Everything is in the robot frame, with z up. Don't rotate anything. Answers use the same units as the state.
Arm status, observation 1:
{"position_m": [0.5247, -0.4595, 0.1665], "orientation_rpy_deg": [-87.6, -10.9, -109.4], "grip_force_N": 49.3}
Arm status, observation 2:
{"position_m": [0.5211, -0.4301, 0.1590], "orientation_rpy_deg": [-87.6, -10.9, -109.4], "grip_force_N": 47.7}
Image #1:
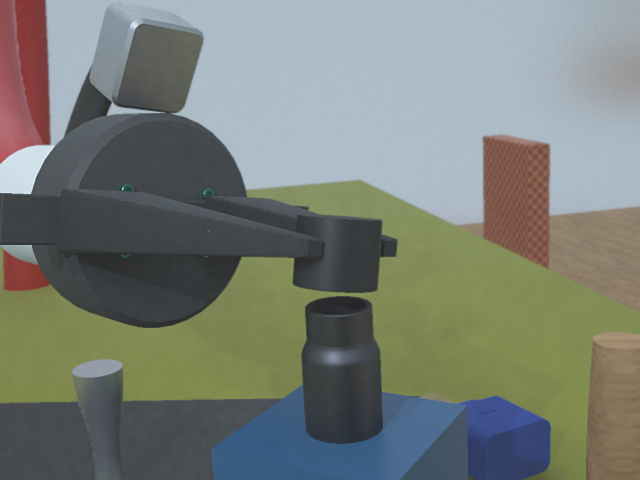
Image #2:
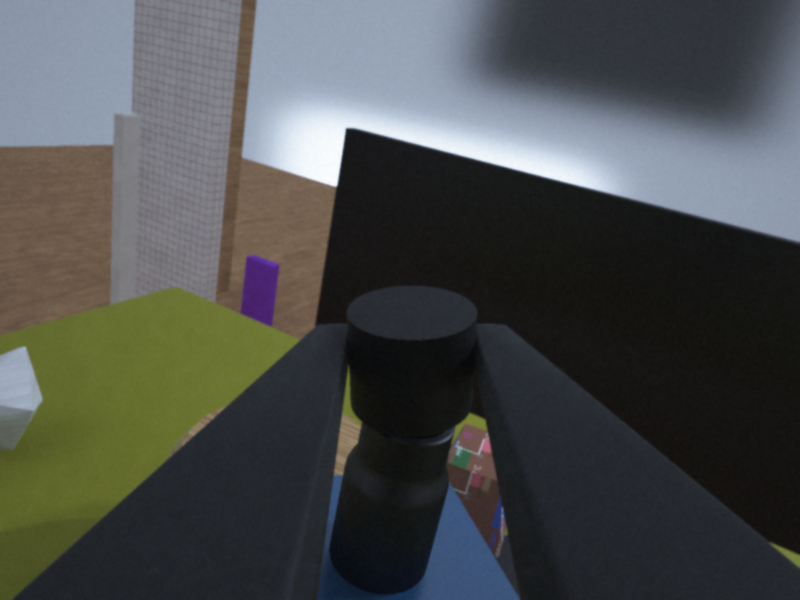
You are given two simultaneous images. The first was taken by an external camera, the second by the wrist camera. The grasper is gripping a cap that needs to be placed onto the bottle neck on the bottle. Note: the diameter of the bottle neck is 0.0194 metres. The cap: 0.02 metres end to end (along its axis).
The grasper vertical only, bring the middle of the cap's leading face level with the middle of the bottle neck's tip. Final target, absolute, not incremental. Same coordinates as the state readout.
[0.5211, -0.4301, 0.1542]

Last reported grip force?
47.7 N

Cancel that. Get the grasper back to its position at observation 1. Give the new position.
[0.5247, -0.4595, 0.1665]
